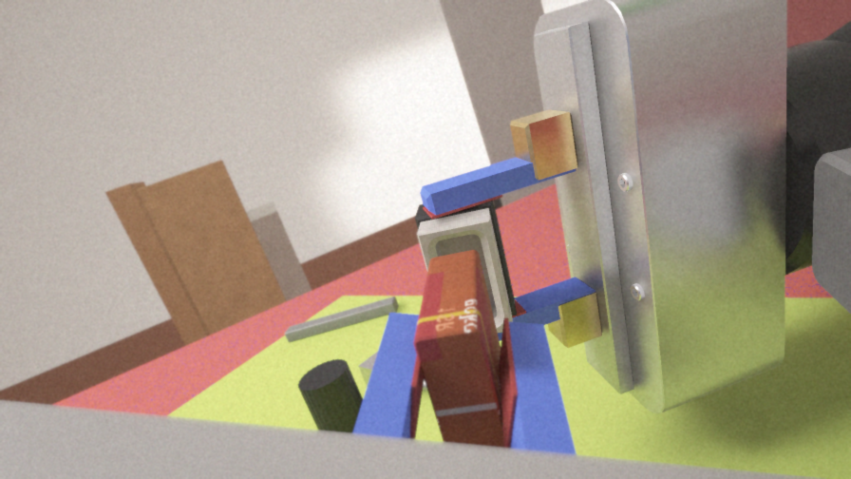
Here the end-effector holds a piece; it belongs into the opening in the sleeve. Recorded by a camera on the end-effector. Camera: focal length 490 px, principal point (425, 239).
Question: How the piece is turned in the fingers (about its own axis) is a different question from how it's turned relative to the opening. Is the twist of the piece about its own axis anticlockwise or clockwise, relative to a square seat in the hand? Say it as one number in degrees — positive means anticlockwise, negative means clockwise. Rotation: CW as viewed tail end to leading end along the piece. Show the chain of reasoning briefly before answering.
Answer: Across its leading end, its midline runs from (442, 309) to (490, 300)
Square in the fingers, that would run from (441, 303) to (490, 307)
So it's rolled about 16° anticlockwise
So: 16
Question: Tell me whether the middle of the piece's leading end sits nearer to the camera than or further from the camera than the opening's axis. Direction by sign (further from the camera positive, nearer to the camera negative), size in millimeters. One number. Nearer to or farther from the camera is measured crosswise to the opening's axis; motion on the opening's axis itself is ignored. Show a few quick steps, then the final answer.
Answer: Leading end at (466, 305), opening at (466, 284)
Gap along the axis ≈ 28.6 mm
Pushed straight in, it lands at (467, 253)
Its miss has a component of 31.0 px nearer to the camera
Scale that way ≈ 3.26 px/mm
Offset = 31.0 / 3.26 = 9.5 mm
So: -9.5
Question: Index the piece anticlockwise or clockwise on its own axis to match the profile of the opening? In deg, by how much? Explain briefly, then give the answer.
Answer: Across its leading end, its midline runs from (442, 309) to (490, 300)
Matched to the opening, that would run from (442, 309) to (490, 300)
So it's rolled about 0°
So: 0°
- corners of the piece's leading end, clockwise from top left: (428, 257), (477, 248), (501, 349), (455, 356)
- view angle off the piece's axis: 30°
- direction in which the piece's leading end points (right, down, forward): [0.09, -0.37, 0.92]
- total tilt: 0°
